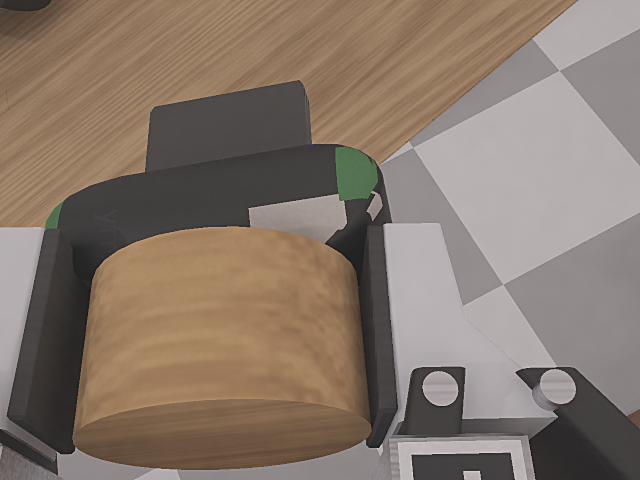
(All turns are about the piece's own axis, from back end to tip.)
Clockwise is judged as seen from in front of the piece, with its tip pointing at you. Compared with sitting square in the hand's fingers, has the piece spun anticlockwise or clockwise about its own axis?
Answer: clockwise
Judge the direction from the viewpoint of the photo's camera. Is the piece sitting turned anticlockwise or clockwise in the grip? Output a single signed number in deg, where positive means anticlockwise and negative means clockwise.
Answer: 12
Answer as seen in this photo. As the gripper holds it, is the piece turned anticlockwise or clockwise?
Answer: anticlockwise
